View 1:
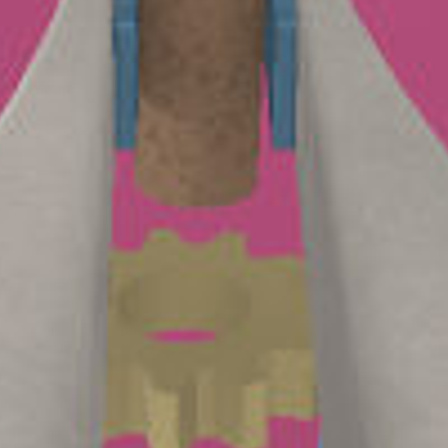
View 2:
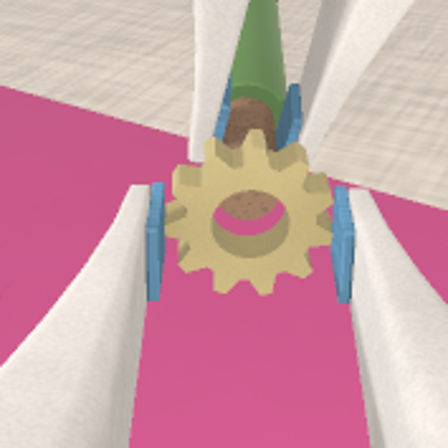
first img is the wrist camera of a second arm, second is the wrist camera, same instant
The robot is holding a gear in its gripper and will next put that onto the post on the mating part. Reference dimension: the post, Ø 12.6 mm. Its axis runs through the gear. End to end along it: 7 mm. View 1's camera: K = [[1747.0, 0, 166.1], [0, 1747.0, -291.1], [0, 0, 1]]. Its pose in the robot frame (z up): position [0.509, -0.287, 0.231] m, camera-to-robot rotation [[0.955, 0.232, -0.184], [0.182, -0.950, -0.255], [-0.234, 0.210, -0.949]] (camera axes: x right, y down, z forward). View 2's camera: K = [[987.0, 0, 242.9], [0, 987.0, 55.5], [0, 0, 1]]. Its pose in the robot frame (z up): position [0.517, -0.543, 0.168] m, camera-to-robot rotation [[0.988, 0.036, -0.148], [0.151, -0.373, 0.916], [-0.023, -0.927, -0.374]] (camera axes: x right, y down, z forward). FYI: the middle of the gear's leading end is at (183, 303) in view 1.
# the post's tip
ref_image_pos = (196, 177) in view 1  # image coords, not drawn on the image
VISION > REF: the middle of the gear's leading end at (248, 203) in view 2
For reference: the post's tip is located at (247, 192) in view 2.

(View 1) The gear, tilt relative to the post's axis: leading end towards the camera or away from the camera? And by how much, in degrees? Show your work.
Leading end at (183, 303)
10 mm back along its center line: (185, 391)
If it were straight, that would be at (180, 391)
The difference has a component of 0.5 px towards the camera
At about 5.97 px/mm, that's 0.5 / 5.97 = 0.1 mm
Its rear end leans asin(0.1 / 10) = 1° that way, so its leading end points away from the camera
=> 1° away
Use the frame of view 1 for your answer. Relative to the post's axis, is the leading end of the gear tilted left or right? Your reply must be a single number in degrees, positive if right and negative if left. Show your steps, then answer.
Leading end at (183, 303)
10 mm back along its center line: (185, 391)
If it were straight, that would be at (180, 391)
The difference has a component of 4.4 px right
At about 9.79 px/mm, that's 4.4 / 9.79 = 0.4 mm
Its rear end leans asin(0.4 / 10) = 2° that way, so its leading end points left
=> -2
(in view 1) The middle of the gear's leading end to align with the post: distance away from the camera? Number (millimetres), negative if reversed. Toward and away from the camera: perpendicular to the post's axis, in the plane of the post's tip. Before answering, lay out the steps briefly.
View 1: leading end at (183, 303), post at (196, 177)
View 2: leading end at (248, 203), post at (247, 192)
Let g be the gap along the axis, d the offset away from view 1's camera, and s the offset to the right in view 1
s ≈ -0.8 mm
In view 1 it looks 12.3 mm out along the axis: 0.88 g - 0.47 d = 12.3
In view 2 it looks 2.0 mm out along the axis: 0.5 g + 0.85 d + 0.17 s = 2.0
Solving: g = 11.7 mm, d = -4.3 mm
=> 4.3
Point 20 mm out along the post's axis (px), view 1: (189, 352)
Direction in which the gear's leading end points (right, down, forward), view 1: [-0.01, -0.98, -0.22]
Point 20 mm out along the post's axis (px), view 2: (248, 249)
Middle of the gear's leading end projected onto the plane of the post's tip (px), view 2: (247, 172)
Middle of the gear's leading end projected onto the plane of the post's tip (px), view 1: (187, 199)
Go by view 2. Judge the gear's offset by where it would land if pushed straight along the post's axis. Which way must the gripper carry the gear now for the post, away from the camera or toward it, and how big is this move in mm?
Away from the camera, 4.4 mm.
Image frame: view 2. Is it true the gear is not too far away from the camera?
Yes
